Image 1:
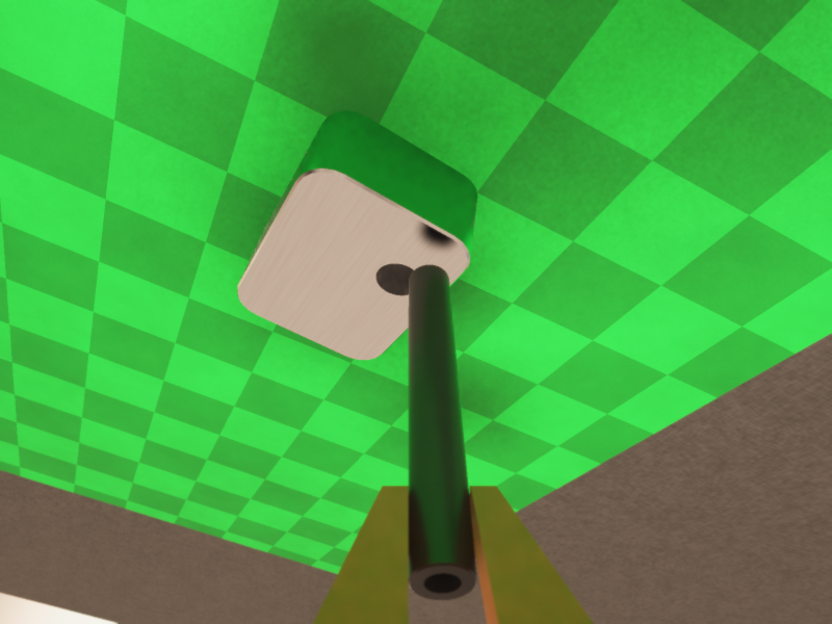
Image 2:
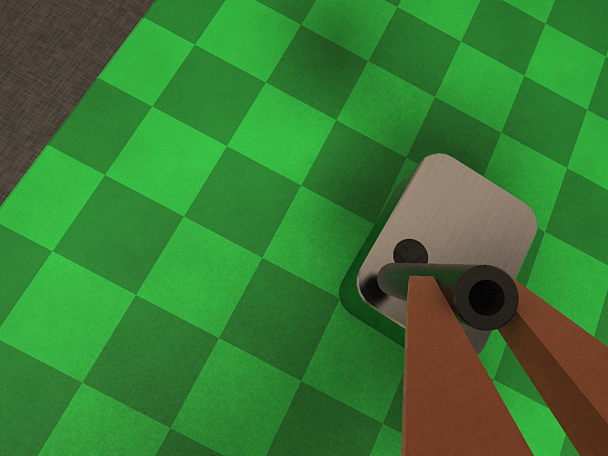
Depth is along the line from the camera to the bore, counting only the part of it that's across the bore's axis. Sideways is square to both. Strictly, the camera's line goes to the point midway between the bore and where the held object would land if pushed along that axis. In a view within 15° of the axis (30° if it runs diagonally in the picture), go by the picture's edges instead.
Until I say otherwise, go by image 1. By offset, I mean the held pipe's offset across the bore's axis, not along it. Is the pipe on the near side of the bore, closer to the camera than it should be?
Yes
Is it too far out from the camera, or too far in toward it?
Too far in toward the camera, 13.1 mm.
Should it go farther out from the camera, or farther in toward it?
Farther out from the camera, 13.1 mm.
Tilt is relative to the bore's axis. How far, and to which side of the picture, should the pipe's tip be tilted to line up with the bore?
6.8° to the right
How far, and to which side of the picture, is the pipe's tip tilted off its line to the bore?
6.8° to the left
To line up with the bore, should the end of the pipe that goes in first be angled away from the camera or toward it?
toward
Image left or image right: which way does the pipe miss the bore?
Image right
